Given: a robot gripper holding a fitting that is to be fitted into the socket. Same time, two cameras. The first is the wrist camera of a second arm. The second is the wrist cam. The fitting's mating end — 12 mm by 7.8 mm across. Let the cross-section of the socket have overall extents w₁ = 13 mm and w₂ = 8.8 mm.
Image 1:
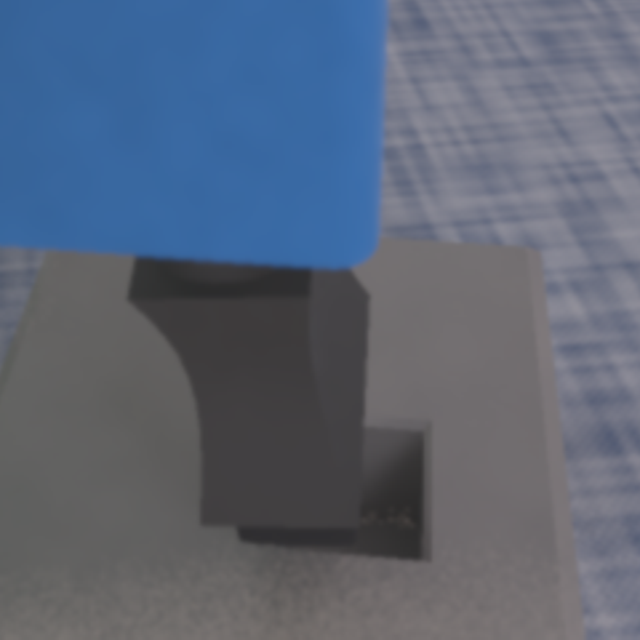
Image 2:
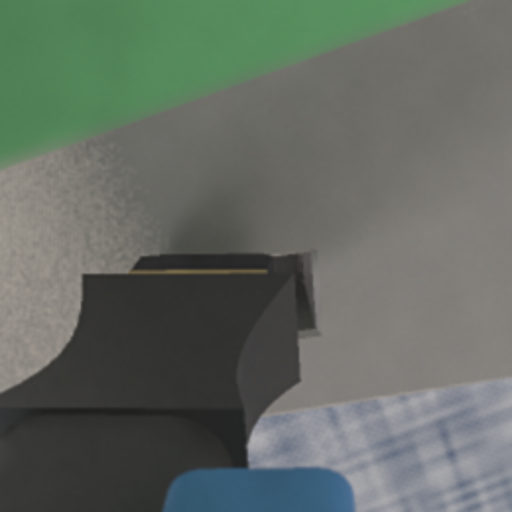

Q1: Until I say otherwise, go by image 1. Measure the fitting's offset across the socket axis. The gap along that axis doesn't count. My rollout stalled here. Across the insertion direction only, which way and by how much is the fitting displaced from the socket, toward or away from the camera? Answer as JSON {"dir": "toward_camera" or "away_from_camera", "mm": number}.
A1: {"dir": "toward_camera", "mm": 2.6}

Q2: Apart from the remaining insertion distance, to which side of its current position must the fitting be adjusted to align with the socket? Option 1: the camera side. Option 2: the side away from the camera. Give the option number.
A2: 2

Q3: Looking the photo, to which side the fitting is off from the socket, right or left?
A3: Left

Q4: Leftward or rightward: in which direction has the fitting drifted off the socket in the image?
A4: Leftward

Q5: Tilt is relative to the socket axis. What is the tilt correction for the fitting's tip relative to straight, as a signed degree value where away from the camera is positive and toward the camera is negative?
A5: -14.7°

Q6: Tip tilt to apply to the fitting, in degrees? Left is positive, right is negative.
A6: +7.9°

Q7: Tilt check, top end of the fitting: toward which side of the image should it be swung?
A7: Right

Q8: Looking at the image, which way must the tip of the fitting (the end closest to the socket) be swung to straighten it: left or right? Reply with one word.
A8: left
